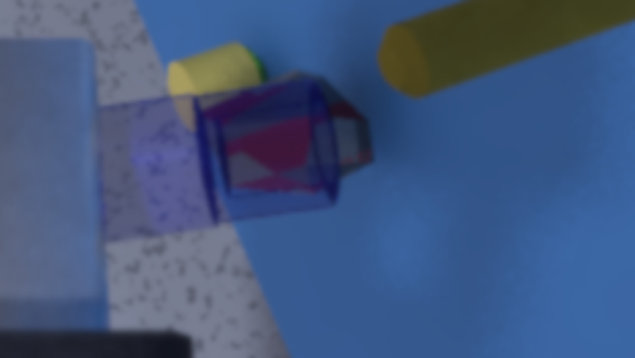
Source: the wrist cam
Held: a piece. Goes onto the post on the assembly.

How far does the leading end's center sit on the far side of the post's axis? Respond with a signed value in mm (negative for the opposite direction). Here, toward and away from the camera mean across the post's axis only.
4
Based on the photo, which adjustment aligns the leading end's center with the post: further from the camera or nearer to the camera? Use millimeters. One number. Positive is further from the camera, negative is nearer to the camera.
-4
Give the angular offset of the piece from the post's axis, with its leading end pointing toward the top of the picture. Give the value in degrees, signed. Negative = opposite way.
-11
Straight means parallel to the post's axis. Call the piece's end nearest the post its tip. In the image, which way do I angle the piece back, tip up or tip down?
Tip up
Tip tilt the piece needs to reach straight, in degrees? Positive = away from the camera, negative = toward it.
+13°
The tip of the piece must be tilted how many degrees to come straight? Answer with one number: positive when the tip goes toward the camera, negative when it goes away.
-13°
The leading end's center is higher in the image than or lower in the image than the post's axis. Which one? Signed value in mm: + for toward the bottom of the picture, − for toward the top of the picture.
4
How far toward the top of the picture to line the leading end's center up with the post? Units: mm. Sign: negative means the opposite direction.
4
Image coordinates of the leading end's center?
(324, 142)
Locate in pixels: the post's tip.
(390, 67)
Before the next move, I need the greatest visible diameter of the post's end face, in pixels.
46 px
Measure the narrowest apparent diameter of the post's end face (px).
22 px
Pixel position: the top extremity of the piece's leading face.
(313, 78)
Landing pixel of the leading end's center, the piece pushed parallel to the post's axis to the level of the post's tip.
(387, 119)
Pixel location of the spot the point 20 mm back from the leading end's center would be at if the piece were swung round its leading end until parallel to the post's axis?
(128, 213)
